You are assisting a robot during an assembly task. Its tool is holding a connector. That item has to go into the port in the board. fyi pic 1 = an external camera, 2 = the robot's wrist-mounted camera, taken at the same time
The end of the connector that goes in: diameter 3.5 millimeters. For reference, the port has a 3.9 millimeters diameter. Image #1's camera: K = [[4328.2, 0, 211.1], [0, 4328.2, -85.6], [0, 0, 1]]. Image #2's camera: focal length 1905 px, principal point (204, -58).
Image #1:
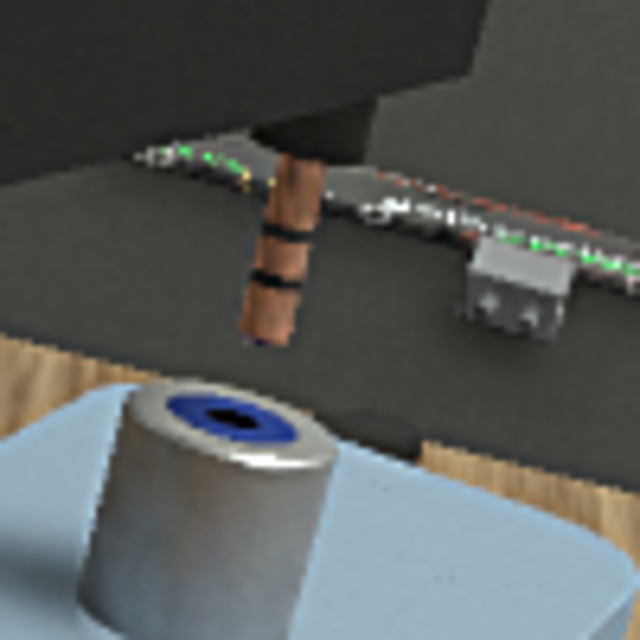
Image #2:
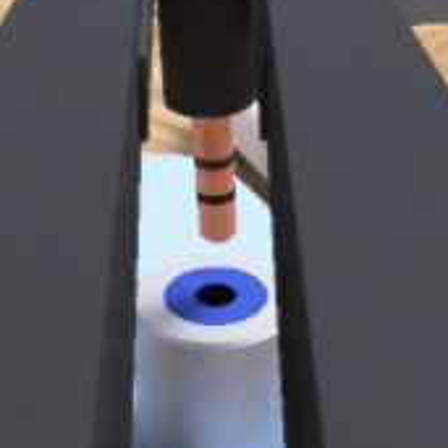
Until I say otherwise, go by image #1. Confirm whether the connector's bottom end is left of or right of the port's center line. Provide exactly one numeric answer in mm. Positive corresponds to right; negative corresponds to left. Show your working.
Leading end at (261, 341), port at (232, 419)
Gap along the axis ≈ 6.0 mm
Pushed straight in, it lands at (240, 421)
Its miss has a component of 8.4 px right
Scale that way ≈ 14.32 px/mm
Offset = 8.4 / 14.32 = 0.6 mm
Answer: +0.6

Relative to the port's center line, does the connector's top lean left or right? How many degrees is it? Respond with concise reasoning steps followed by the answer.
Leading end at (261, 341)
10 mm back along its center line: (294, 204)
If it were straight, that would be at (296, 206)
The difference has a component of 2.7 px left
At about 14.45 px/mm, that's 2.7 / 14.45 = 0.2 mm
Its top leans asin(0.2 / 10) = 1° that way, so its leading end points right
Answer: Left, 1 deg
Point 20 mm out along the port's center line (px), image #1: (302, 149)
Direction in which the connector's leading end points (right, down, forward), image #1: [-0.22, 0.96, 0.15]
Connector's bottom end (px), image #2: (218, 236)
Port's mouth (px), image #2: (215, 295)
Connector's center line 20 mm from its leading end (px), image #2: (206, 34)
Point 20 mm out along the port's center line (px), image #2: (212, 100)
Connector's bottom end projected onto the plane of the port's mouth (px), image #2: (219, 292)
